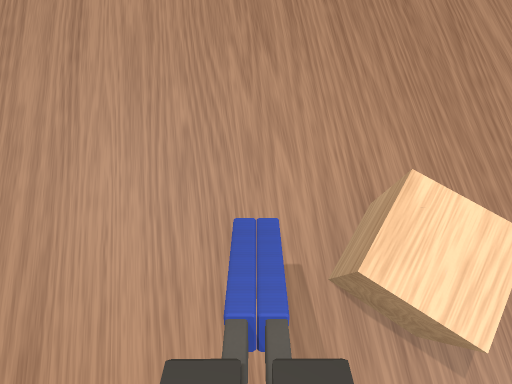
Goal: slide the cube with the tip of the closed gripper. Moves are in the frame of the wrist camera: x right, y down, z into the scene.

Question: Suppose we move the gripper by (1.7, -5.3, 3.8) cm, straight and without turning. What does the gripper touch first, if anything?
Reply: Nothing

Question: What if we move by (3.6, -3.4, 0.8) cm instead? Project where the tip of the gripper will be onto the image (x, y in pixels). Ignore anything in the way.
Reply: (342, 150)

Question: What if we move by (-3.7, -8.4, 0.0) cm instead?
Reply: (161, 18)
